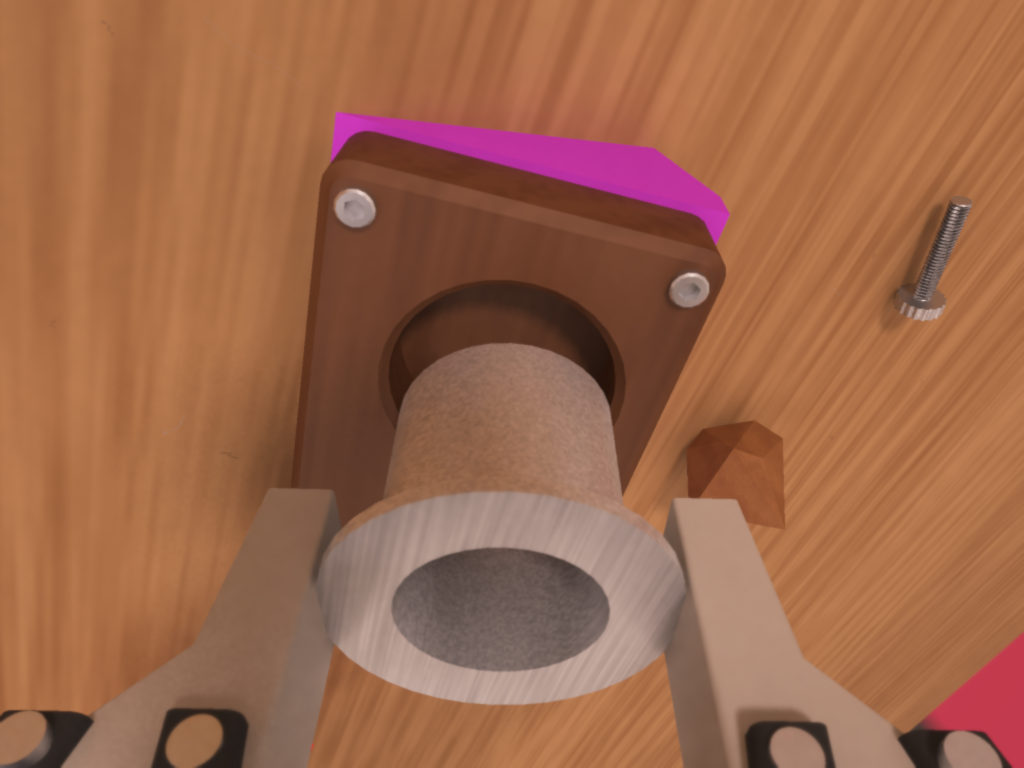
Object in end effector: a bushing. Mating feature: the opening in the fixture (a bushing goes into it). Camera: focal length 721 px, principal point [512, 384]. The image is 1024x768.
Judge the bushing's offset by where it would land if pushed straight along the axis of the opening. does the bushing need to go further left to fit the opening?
yes

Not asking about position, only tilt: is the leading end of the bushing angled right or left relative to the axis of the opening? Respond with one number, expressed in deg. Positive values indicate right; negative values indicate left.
-1

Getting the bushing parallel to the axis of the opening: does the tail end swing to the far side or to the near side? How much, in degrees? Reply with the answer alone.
near side, 4°

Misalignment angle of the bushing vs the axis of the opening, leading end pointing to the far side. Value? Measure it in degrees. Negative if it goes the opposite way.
-4

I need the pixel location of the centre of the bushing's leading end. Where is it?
[505, 428]

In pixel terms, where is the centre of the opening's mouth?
[501, 390]

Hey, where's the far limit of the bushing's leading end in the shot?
[500, 498]

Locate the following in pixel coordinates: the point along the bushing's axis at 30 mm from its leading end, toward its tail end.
[500, 604]

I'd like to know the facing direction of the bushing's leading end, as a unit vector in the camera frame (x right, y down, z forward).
[0.01, -0.64, 0.77]

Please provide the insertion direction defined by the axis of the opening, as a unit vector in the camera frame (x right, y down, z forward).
[0.03, -0.58, 0.81]

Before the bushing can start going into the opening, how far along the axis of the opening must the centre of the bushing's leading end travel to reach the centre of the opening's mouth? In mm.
10 mm

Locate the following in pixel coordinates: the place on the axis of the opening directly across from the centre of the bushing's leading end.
[498, 429]

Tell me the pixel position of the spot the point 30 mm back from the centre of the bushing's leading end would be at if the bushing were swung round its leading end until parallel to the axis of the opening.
[495, 592]

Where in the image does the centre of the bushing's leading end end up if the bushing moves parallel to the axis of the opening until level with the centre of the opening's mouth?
[507, 388]
